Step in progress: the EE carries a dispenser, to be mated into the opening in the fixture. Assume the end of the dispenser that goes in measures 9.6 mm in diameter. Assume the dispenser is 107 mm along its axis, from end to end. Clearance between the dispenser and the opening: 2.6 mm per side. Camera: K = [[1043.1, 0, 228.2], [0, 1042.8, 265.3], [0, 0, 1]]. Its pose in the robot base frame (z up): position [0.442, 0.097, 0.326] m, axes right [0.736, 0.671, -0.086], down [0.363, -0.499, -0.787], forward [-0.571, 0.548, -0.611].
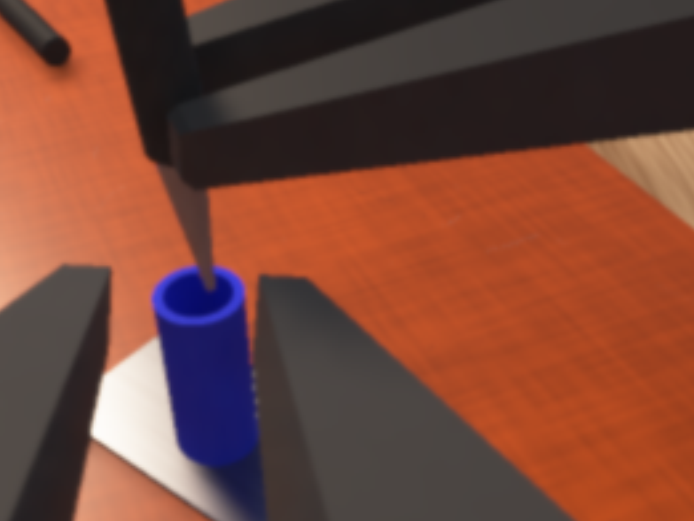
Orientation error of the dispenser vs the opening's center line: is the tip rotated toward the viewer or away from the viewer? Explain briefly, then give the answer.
If it were straight, the dispenser would be seen about 51° from end-on
It's seen about 45° from end-on
Its rear end leans 51 - 45 = 6° toward the viewer, so its tip points away from the viewer
Final answer: away
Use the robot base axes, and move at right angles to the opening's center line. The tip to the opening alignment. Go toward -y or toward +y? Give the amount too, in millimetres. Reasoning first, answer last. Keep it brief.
Move to the right ≈ -2.6 mm, along [0.67, 0.74, 0.00]
Move away from the viewer ≈ 6.9 mm, along [-0.74, 0.67, 0.00]
y: -2.6 × 0.74 + 6.9 × 0.67 = 2.7 mm
Final answer: +y, 2.7 mm
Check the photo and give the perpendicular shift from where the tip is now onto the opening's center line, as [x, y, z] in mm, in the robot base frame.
[-6.9, 2.7, 0.0]
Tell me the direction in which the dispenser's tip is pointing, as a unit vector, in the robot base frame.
[-0.04, 0.13, -0.99]
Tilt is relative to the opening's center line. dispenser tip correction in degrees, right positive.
-4
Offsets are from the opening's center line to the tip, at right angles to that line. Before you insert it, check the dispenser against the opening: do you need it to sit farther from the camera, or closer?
Farther
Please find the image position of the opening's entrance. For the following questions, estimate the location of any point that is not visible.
(198, 293)
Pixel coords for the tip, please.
(210, 287)
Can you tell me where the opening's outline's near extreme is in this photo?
(201, 317)
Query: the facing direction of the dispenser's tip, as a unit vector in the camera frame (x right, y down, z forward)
[0.15, 0.70, 0.70]
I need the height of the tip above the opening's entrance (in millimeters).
6.9 mm
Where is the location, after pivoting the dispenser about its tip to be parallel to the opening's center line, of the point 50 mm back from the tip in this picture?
(181, 52)
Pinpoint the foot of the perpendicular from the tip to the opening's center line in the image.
(194, 267)
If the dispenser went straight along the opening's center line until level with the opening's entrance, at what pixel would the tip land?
(213, 314)
